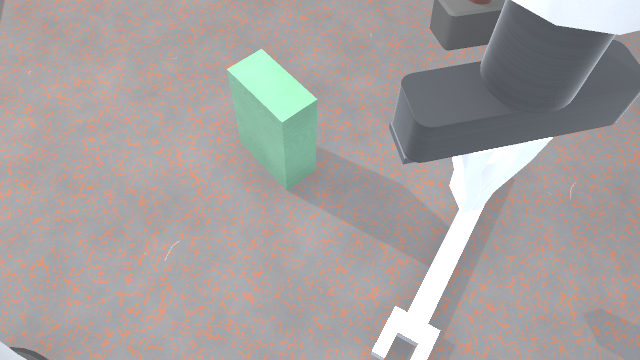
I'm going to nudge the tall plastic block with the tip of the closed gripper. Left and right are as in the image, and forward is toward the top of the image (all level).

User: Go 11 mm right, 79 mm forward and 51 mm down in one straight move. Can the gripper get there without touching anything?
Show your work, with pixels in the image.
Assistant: Path of the gripper's tip: (465, 196) to (449, 143)
Height above the table: 79 mm to 28 mm
Nothing is in the way.
Answer: Yes
